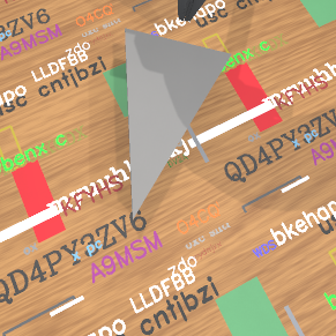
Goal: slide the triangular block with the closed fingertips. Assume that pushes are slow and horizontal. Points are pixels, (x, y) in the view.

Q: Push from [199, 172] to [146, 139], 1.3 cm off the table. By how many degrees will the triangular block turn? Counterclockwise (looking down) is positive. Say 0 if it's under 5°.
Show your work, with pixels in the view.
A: In the view, it goes mostly left.
The center of mass is at [160, 105].
The push's line passes below the center of mass.
Pushing left, below the center of mass, turns it clockwise.
Answer: -29
